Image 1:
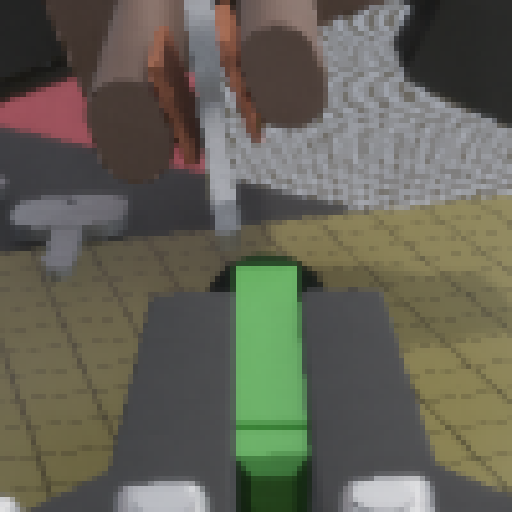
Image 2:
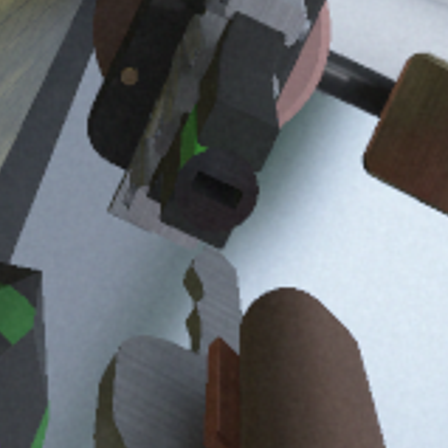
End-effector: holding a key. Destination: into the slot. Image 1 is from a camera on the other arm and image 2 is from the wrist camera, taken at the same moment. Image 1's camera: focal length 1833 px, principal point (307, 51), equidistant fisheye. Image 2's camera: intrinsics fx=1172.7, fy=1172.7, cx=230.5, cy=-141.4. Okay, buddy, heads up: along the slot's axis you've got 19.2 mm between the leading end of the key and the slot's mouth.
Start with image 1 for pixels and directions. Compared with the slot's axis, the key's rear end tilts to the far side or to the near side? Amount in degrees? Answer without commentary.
3.4 deg to the near side

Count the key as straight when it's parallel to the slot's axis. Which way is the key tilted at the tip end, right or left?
Right

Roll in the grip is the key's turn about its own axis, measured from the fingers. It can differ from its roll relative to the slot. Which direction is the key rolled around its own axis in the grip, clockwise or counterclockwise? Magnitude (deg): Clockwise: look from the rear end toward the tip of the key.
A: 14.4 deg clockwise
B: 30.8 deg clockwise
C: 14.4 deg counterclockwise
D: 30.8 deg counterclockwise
C
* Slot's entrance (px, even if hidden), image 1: (266, 313)
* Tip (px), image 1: (229, 241)
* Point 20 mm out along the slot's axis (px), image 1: (264, 240)
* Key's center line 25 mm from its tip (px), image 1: (217, 155)
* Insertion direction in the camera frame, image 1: [0.03, 0.28, -0.96]
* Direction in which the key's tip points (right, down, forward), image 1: [0.10, 0.33, -0.94]
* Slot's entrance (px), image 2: (216, 190)
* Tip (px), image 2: (208, 255)
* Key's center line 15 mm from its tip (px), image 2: (212, 305)
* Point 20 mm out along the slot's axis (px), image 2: (218, 231)
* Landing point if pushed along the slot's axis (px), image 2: (207, 213)
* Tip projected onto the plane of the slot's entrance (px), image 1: (227, 310)
